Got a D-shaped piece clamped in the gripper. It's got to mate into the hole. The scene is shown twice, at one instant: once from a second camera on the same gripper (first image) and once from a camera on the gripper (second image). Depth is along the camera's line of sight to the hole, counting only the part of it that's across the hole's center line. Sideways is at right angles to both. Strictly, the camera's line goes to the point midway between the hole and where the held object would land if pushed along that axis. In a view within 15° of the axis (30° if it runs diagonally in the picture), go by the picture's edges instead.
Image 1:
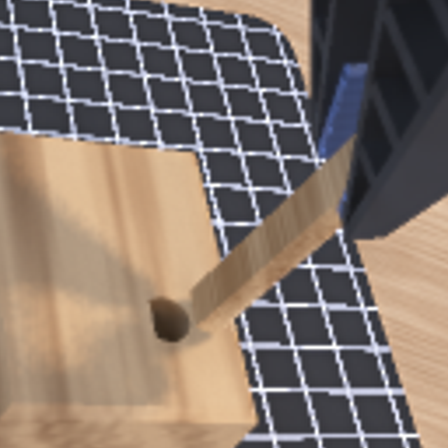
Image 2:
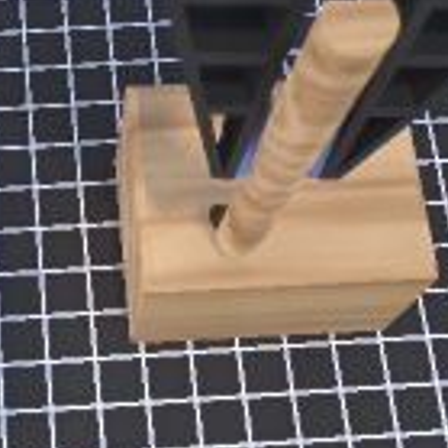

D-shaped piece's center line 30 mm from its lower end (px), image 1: [315, 211]
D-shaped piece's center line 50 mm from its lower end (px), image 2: [293, 138]
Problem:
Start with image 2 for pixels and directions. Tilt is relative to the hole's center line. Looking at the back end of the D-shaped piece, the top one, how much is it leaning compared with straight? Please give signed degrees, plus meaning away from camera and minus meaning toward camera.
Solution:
-7.1°
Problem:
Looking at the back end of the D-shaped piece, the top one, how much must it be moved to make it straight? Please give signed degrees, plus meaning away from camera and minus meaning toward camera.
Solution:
+7.1°
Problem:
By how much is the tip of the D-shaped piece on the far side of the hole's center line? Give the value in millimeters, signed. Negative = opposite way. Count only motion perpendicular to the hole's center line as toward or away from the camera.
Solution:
-5
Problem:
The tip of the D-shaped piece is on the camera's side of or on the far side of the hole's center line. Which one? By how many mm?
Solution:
Camera's side, 5 mm
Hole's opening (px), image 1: [166, 319]
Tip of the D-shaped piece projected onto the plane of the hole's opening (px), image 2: [235, 244]
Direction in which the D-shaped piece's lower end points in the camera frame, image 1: [-0.43, 0.46, 0.78]
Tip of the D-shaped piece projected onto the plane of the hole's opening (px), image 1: [197, 320]
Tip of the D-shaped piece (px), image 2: [238, 237]
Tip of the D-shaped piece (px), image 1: [205, 310]
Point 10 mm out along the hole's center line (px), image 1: [190, 286]
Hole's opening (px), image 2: [231, 216]
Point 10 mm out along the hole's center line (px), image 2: [241, 193]
